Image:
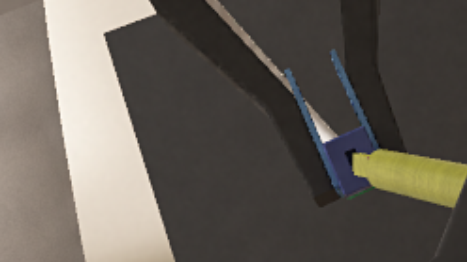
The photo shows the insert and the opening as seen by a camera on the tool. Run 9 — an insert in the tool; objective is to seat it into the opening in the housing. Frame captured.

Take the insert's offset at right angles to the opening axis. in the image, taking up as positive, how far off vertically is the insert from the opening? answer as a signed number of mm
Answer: -1 mm
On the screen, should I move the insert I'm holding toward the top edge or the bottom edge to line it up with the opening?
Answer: top
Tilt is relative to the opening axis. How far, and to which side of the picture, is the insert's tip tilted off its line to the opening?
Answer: 24.4° to the left
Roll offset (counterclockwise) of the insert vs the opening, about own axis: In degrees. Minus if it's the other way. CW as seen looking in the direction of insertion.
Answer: -18.0
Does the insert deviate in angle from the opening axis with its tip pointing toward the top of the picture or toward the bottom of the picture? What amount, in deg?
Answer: up, 8.1°
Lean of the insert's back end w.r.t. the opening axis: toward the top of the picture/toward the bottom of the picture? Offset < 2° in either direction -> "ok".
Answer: down
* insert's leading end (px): (356, 163)
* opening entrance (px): (354, 160)
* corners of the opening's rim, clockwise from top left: (344, 152), (354, 148), (364, 168), (353, 173)
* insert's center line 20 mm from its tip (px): (404, 174)
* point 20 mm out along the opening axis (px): (351, 152)
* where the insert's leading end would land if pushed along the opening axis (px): (357, 166)
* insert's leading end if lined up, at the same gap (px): (353, 157)
